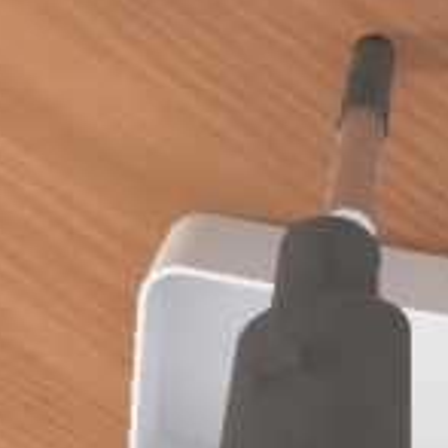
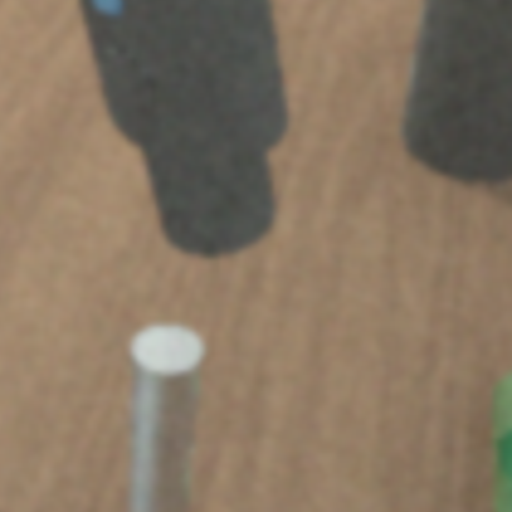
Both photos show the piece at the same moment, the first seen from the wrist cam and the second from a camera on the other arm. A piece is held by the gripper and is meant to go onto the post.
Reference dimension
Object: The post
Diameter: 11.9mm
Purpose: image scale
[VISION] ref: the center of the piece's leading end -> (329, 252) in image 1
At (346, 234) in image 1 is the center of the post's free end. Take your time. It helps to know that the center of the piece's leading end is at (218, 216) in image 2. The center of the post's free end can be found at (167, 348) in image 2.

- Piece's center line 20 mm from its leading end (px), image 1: (323, 330)
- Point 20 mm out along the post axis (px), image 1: (339, 279)
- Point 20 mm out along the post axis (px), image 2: (173, 256)
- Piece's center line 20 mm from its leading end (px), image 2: (199, 123)
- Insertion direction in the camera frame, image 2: [-0.10, 0.73, 0.68]
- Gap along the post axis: 2.48 cm
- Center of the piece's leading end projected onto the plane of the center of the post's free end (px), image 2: (208, 331)
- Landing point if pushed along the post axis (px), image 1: (339, 198)
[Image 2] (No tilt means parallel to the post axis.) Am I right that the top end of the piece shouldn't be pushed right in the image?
No
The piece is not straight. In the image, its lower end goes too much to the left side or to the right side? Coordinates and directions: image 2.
right
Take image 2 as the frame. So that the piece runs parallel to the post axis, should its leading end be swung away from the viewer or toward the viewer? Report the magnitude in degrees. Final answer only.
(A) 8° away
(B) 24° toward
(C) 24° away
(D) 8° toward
D
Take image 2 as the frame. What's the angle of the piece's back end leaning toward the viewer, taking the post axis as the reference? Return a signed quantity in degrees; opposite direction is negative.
8
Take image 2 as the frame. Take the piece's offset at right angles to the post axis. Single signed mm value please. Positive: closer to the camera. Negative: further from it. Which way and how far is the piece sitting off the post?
-5.1
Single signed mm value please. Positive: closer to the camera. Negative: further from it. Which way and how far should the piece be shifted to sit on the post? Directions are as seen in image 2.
5.1
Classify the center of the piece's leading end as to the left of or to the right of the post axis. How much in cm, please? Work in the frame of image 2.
0.67 cm right
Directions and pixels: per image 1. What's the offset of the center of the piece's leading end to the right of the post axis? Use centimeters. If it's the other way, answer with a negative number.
-0.27
